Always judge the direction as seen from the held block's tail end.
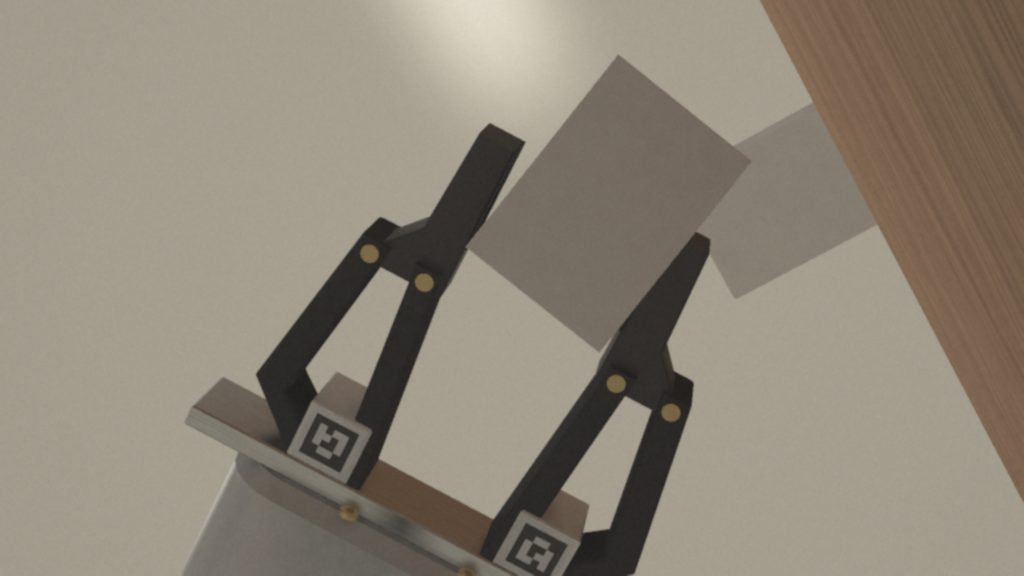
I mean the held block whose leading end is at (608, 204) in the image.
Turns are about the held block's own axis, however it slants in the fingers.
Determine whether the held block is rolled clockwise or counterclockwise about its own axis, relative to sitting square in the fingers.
counterclockwise
